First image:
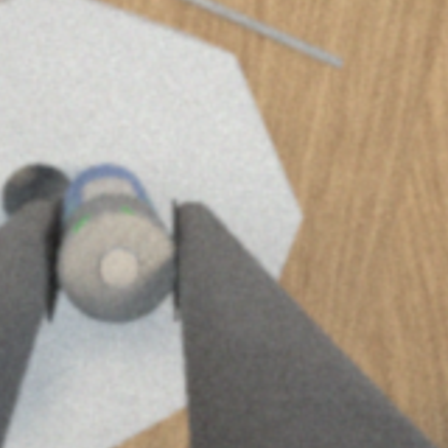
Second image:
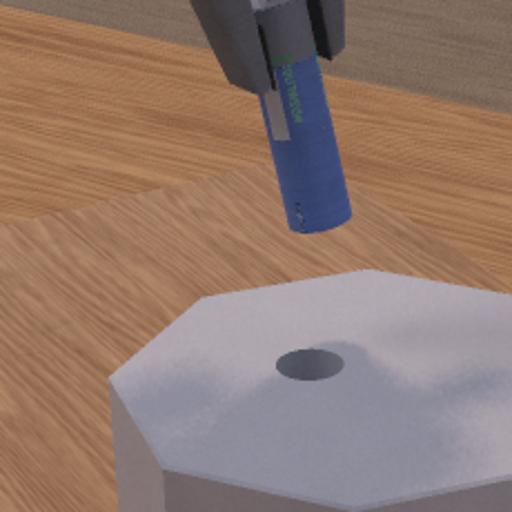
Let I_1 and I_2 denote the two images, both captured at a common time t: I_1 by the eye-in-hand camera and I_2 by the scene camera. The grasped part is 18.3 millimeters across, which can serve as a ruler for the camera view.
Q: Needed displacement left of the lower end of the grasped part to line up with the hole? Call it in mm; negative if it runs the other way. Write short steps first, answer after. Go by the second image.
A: Tip at [320, 221], hole at [309, 364]
Gap along the axis ≈ 37.2 mm
Pushed straight in, it lands at [323, 339]
Its miss has a component of 14.1 px right
Scale that way ≈ 3.5 px/mm
Offset = 14.1 / 3.5 = 4.0 mm
Answer: 4.0
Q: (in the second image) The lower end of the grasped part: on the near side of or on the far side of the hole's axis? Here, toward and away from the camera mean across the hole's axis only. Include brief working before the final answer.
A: The second image: tip at [320, 221], hole at [309, 364]
The first image: tip at [106, 202], hole at [38, 197]
Let g be the gap along the axis, d the offset away from the second image's camera, and s the offset to the right in the second image
s ≈ 4.0 mm
In the second image it looks 40.2 mm out along the axis: 0.89 g + 0.46 d = 40.2
In the first image it looks 4.6 mm out along the axis: 0.31 g - 0.62 d + 0.72 s = 4.6
Solving: g = 37.0 mm, d = 15.7 mm
Answer: far side
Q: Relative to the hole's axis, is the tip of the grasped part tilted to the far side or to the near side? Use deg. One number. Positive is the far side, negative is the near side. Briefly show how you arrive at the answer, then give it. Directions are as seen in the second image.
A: If it were straight, the grasped part would be seen about 66° from end-on
It's seen about 70° from end-on
Its rear end leans 70 - 66 = 4° to the far side, so its tip points to the near side
Answer: -4
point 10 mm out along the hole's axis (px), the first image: [41, 209]
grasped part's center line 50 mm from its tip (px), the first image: [115, 246]
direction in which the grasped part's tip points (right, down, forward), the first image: [-0.21, -0.11, 0.97]
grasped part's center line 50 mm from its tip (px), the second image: [282, 52]
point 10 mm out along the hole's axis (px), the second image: [309, 332]
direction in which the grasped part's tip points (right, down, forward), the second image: [0.20, 0.88, 0.43]
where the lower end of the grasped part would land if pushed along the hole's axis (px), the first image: [86, 160]
